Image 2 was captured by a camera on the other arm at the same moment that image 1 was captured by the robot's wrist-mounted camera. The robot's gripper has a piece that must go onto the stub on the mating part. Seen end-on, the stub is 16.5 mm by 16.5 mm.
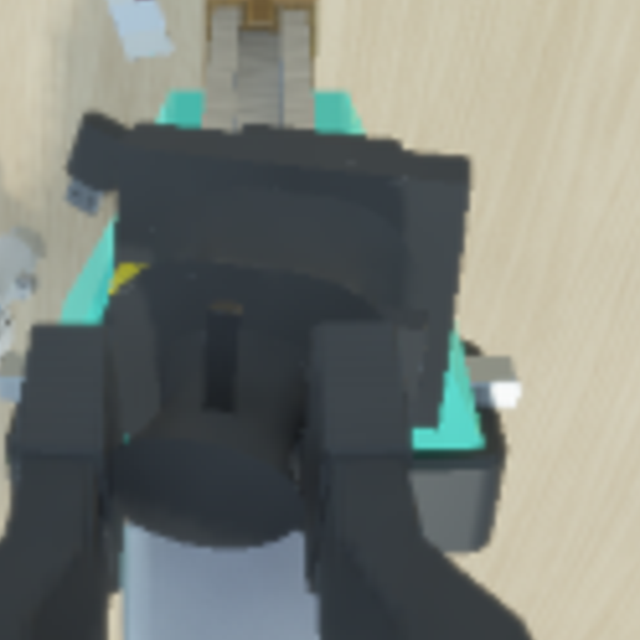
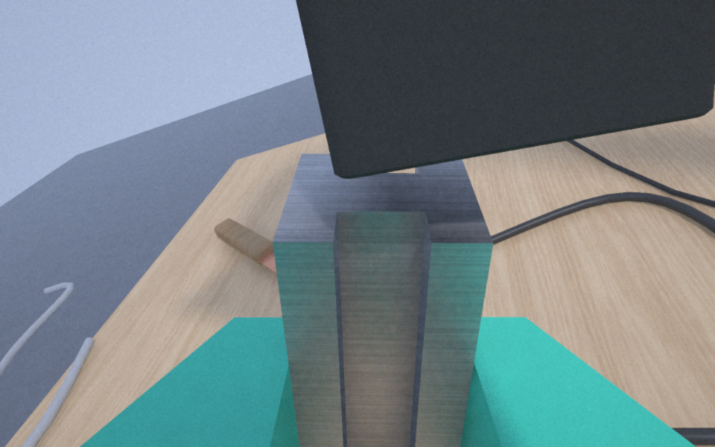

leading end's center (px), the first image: (316, 207)
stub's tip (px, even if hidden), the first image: (257, 184)
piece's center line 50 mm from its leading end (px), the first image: (243, 386)
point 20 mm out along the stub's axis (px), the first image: (255, 265)
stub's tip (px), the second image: (381, 190)
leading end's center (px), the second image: (483, 120)
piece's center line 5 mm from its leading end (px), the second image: (477, 57)
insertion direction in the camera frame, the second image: [0.01, 0.85, 0.53]
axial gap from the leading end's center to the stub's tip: 6.4 mm
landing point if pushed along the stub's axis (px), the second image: (474, 189)
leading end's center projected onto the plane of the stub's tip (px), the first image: (314, 183)
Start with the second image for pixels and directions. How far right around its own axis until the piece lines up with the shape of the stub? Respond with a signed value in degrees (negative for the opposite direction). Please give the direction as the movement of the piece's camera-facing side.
0
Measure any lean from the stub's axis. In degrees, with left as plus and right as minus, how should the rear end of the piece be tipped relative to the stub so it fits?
-12°
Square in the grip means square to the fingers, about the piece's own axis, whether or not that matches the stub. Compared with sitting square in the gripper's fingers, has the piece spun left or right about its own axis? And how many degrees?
left, 2 degrees
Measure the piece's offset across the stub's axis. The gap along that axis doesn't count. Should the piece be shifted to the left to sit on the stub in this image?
Yes
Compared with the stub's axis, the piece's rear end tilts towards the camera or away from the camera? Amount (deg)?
away, 10 degrees
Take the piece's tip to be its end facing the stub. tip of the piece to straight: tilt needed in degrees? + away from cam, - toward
+10°
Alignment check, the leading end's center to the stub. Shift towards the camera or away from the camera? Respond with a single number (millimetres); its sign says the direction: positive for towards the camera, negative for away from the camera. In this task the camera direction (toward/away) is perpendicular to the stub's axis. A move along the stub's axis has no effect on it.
1.5
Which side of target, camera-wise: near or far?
Far.
